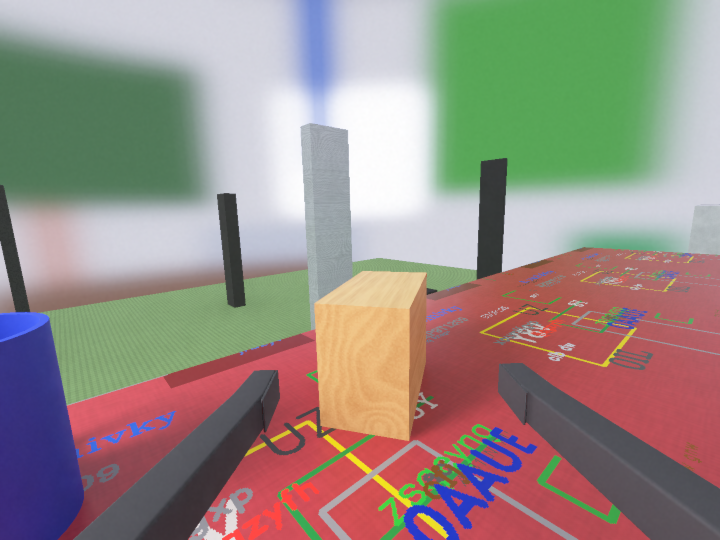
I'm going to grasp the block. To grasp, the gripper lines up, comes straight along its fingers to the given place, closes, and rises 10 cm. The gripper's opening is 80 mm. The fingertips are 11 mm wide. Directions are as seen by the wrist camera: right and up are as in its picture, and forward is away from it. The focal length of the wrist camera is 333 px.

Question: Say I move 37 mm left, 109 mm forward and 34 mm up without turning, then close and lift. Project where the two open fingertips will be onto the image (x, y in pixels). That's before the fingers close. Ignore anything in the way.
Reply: [263, 280] and [379, 277]

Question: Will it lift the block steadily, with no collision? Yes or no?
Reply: No
